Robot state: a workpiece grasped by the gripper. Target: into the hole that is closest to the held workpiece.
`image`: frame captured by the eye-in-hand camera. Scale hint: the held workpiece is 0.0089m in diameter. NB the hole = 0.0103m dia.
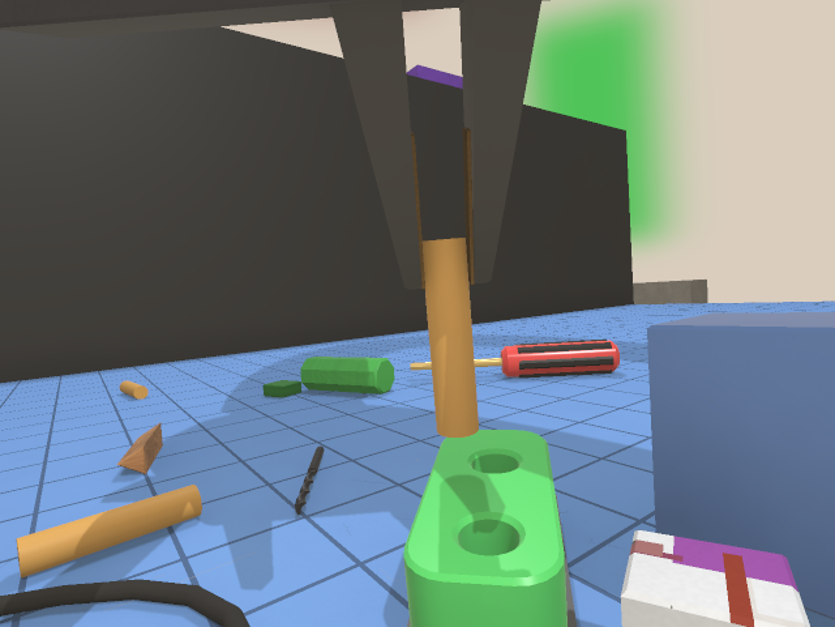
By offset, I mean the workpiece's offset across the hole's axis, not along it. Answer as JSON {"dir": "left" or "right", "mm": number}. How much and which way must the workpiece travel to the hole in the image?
{"dir": "right", "mm": 7.4}
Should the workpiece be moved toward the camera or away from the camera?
away from the camera
